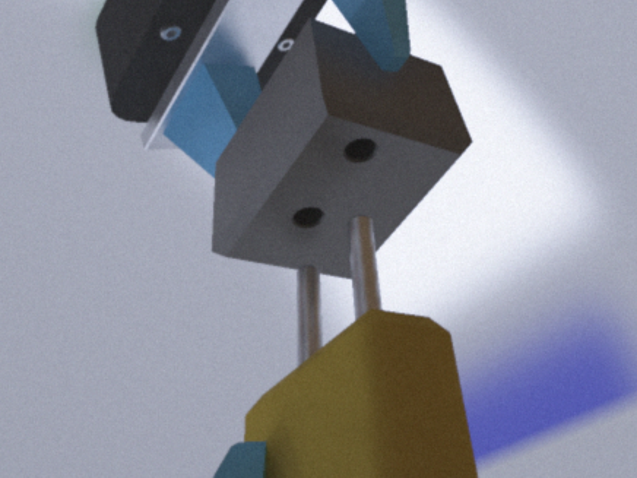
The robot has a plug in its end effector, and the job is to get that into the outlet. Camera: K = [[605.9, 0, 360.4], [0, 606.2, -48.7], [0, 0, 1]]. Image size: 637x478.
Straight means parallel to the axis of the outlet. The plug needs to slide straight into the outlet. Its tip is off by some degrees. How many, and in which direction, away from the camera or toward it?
6 degrees, toward the camera.
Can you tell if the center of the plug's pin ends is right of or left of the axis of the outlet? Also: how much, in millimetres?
left, 1.7 mm
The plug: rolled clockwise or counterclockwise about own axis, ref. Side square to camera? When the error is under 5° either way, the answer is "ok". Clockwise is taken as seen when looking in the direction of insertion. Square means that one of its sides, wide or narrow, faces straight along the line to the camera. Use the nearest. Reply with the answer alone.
clockwise
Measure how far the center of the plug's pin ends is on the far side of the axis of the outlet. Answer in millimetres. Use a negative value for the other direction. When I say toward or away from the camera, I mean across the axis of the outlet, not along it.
9.9
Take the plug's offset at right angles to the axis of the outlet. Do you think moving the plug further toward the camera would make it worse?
No
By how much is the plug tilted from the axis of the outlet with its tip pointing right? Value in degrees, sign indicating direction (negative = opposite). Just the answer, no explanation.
4
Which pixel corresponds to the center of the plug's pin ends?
(332, 245)
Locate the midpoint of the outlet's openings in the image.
(333, 185)
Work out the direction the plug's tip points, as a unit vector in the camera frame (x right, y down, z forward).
[-0.10, -0.62, 0.78]
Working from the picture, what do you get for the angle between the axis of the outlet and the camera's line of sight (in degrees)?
53°
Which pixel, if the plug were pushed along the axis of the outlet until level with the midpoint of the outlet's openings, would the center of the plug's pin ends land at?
(329, 220)
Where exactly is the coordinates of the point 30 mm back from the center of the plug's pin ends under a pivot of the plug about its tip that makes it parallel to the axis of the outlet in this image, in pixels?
(359, 446)
